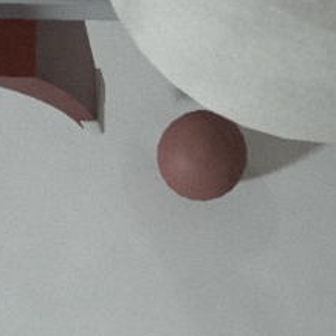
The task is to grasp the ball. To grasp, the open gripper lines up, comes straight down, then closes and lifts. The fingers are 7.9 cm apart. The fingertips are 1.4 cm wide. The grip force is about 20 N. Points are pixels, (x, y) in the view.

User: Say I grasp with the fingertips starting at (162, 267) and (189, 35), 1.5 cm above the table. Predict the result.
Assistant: It's held firmly, and lifts cleanly.
